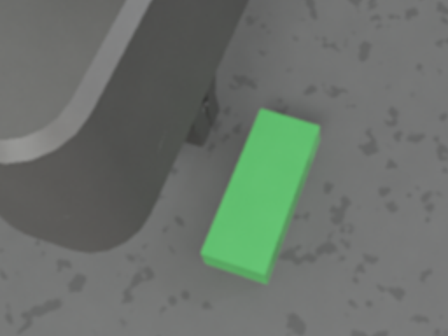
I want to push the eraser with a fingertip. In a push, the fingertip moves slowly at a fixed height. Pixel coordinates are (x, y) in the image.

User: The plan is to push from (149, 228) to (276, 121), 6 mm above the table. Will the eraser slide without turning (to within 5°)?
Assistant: No.
